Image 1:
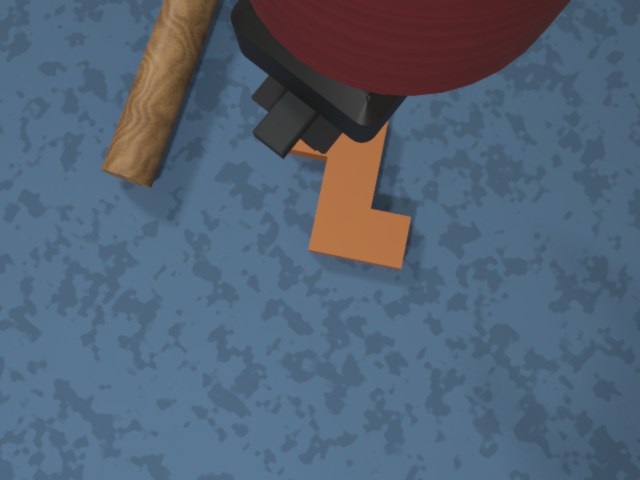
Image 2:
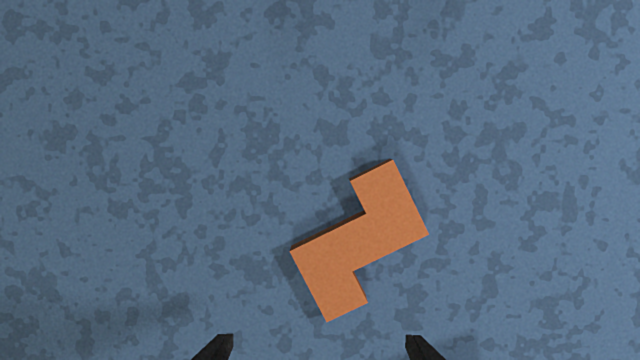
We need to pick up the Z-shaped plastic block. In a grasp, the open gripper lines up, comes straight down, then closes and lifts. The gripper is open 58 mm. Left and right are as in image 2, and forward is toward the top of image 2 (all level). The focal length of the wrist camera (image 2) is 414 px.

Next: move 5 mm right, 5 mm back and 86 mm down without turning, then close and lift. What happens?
It's held firmly, and lifts cleanly.

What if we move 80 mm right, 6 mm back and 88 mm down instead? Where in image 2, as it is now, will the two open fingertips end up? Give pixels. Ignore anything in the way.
[412, 271] and [517, 271]

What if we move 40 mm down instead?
[252, 294] and [386, 294]
